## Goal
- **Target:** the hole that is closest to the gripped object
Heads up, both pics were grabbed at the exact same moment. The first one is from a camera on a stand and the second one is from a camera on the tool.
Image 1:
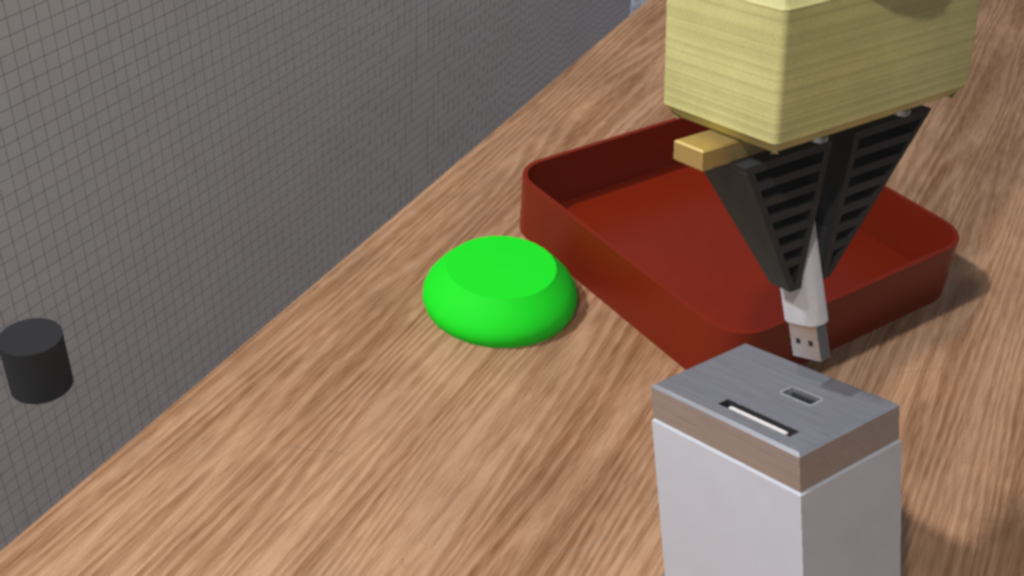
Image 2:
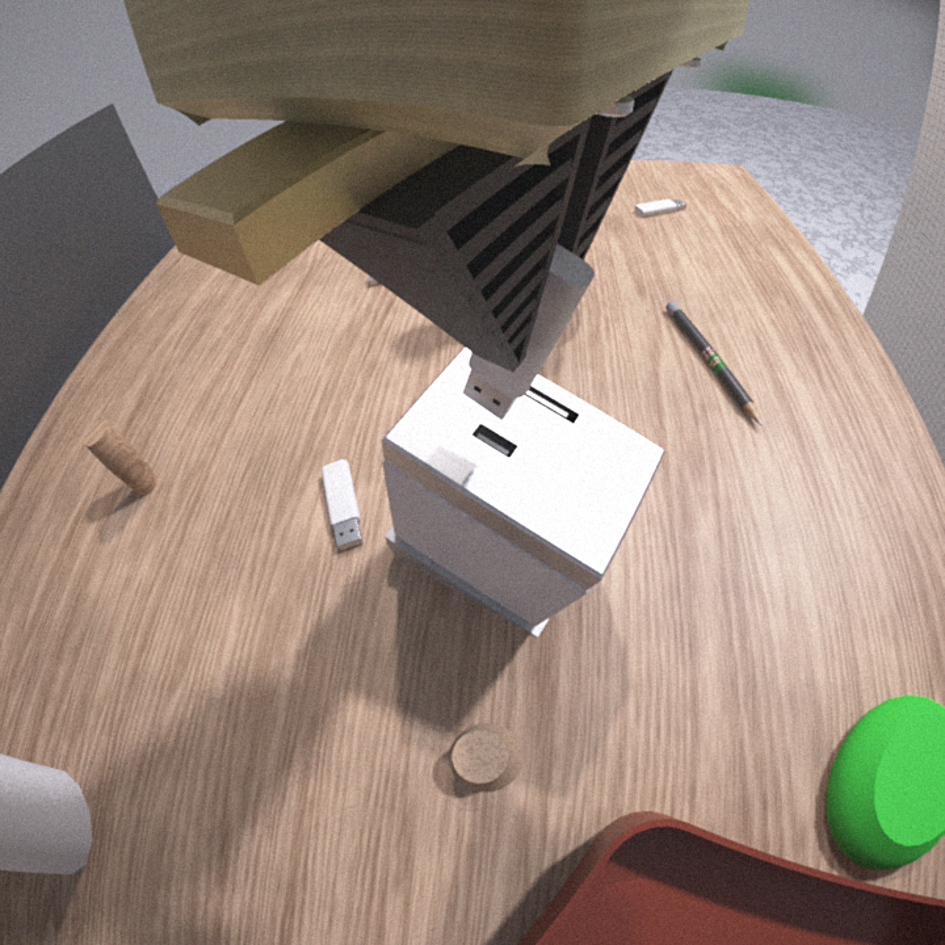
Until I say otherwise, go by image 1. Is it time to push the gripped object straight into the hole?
No. Swing the gripped object's back end 6.0° to the right and 4.5° toward the viewer, pivoting on its leading end. Shift the gripped object 0.36 cm to the left and 0.27 cm away from the viewer. Then guide it straight in.
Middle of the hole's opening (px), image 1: [801, 395]
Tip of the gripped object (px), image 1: [811, 356]
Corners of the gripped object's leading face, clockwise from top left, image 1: [792, 355], [802, 350], [830, 357], [821, 362]
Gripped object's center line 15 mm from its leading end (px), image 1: [805, 312]
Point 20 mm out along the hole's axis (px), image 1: [799, 340]
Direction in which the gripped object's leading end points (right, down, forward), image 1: [0.20, 0.94, 0.28]
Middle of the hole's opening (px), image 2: [494, 440]
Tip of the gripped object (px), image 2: [486, 401]
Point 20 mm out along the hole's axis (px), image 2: [505, 398]
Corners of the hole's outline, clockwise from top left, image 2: [480, 422], [519, 445], [509, 459], [470, 435]
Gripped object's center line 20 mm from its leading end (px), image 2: [508, 354]
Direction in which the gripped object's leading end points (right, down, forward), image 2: [-0.20, 0.41, 0.89]
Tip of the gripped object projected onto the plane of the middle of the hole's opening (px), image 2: [479, 433]
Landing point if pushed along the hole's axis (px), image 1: [812, 399]
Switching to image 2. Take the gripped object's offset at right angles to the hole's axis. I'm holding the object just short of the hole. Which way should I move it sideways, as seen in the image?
Right.
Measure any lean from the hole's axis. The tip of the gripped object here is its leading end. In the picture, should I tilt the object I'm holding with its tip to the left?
No
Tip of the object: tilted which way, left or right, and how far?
7.3° to the left
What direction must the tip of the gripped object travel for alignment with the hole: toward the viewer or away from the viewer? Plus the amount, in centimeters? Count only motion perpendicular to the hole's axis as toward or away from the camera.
0.10 cm toward
